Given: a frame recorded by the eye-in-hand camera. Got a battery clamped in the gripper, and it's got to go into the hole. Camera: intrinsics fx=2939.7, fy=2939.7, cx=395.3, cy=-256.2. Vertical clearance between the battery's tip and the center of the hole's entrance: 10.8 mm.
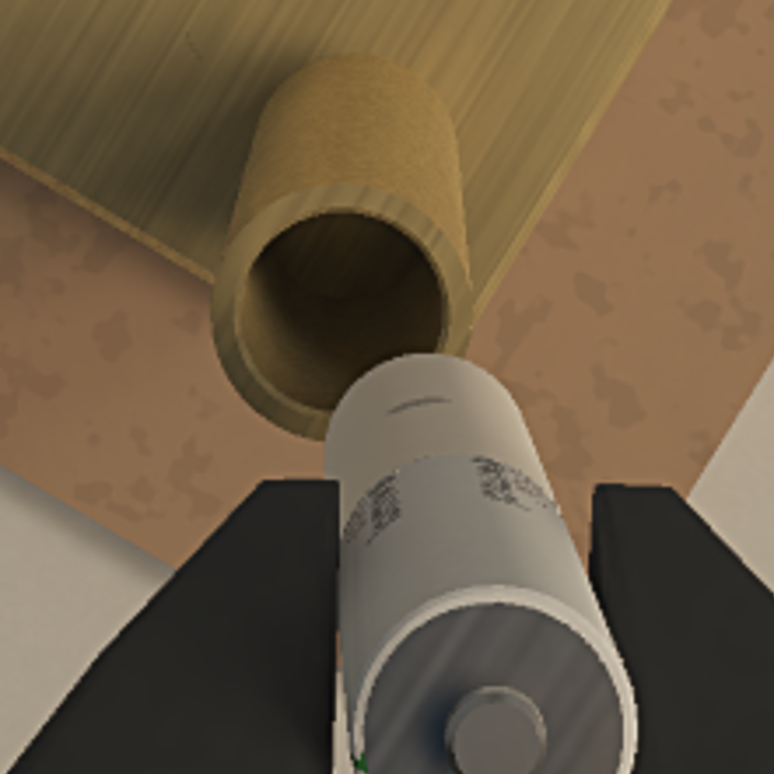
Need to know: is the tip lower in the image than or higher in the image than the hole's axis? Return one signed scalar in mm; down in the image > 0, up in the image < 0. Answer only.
5

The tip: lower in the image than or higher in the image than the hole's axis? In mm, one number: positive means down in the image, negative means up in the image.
5

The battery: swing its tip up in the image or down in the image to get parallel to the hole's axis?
Up

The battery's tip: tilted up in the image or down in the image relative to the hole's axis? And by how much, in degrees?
Down, 4°

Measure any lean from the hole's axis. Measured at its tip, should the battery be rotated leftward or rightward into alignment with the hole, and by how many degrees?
Rightward, 3°

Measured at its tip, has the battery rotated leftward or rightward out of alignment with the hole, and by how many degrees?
Leftward, 3°

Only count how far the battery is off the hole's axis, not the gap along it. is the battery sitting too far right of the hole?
yes

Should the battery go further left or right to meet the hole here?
left

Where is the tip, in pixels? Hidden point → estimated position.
(426, 454)

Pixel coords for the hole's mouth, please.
(341, 314)

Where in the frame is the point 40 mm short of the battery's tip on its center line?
(485, 699)

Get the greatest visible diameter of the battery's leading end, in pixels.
198 px

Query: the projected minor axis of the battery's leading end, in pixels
195 px

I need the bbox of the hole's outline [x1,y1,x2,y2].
[240, 213, 442, 414]

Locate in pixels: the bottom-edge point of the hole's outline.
(341, 414)

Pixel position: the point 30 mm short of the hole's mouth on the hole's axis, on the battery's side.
(327, 479)

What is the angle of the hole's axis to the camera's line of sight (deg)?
14°

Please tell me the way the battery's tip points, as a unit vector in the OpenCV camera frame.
[-0.04, 0.01, 1.00]

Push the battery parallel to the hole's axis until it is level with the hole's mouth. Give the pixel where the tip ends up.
(424, 396)
